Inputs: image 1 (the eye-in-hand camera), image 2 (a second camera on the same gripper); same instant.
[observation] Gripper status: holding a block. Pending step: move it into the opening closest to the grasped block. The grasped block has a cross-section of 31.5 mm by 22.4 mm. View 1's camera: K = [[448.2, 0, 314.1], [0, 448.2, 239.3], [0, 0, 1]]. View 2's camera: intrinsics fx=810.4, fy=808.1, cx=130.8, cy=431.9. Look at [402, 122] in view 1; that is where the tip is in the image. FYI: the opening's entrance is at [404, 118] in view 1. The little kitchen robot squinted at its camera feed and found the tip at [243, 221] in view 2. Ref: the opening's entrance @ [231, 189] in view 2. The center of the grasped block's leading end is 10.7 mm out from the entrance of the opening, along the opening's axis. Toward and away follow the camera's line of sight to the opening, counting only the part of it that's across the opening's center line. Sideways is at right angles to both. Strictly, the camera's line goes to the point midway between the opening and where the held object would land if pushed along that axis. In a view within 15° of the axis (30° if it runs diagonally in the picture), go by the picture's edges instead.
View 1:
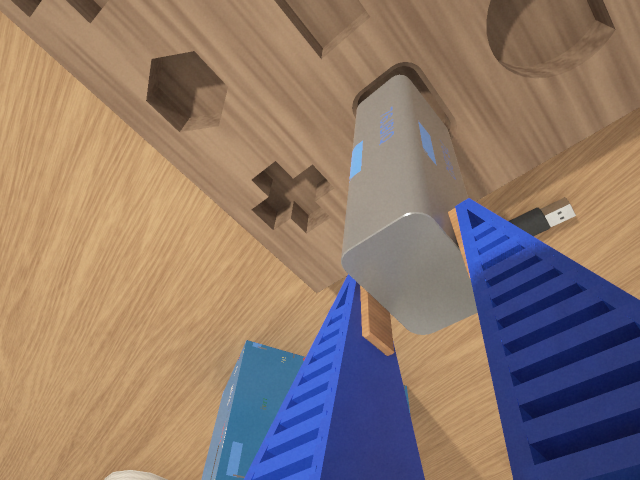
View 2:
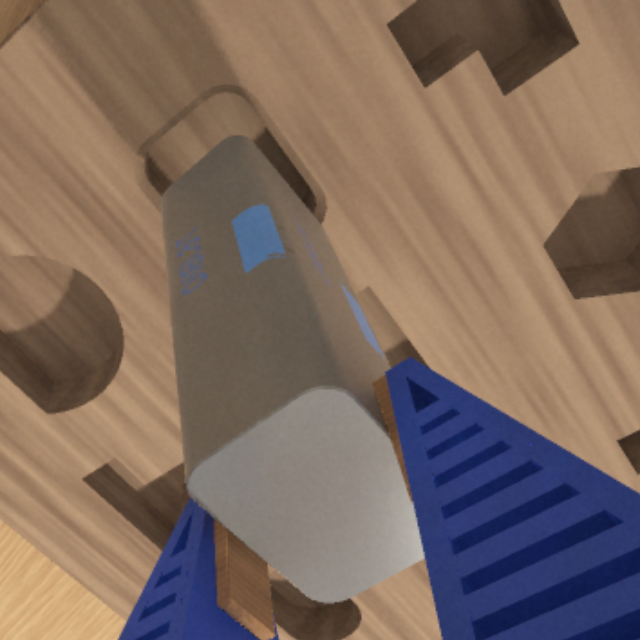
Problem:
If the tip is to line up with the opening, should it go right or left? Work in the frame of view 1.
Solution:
Right
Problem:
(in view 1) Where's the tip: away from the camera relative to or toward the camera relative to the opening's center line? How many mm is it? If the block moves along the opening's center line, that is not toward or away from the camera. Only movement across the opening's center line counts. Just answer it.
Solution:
3 mm toward
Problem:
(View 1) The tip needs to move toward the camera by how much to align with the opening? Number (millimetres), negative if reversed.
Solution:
-3
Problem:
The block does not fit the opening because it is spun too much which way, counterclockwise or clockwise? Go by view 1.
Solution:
counterclockwise
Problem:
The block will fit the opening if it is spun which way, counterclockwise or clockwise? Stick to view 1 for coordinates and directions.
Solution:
clockwise
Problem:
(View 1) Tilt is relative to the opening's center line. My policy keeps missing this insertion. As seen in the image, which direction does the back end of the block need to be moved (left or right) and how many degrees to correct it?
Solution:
Right, 3 degrees
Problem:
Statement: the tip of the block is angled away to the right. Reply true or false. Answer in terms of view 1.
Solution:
true
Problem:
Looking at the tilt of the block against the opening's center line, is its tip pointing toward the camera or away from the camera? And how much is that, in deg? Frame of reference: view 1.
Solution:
1 deg away
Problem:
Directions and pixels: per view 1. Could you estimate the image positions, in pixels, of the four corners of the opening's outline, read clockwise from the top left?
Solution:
[351, 104], [408, 60], [457, 131], [402, 168]
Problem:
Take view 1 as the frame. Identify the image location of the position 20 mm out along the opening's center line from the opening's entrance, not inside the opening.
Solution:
[410, 140]
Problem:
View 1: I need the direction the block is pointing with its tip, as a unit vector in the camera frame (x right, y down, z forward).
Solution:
[0.11, -0.60, 0.79]
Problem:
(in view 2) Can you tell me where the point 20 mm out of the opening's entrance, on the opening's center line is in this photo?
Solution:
[235, 227]
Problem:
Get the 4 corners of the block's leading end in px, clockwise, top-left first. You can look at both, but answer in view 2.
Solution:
[151, 202], [239, 124], [333, 239], [247, 304]
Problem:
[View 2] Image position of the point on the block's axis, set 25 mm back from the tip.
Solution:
[260, 276]
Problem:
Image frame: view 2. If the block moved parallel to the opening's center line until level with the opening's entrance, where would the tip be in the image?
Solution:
[240, 201]
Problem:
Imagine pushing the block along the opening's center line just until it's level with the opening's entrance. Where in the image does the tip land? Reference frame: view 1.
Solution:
[399, 112]
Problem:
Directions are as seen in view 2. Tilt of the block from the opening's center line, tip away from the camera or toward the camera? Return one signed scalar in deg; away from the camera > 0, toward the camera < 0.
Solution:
-1
